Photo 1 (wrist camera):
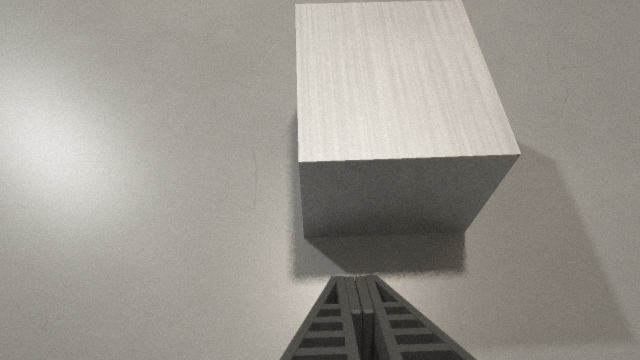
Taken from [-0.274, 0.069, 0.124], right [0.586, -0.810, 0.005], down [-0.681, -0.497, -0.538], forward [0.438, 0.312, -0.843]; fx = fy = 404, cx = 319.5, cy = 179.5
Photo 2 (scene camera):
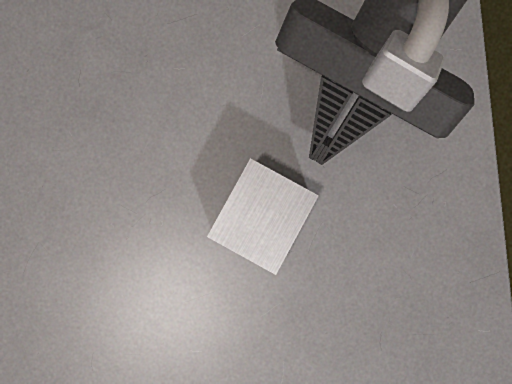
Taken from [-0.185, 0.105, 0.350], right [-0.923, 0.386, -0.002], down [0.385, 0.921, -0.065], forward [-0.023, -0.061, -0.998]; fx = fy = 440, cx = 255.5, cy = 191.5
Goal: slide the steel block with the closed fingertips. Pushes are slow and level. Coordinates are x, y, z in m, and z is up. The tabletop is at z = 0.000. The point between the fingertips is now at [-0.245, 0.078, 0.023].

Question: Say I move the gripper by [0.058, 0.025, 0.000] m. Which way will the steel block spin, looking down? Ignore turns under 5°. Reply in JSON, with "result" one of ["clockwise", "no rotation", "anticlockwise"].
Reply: {"result": "no rotation"}
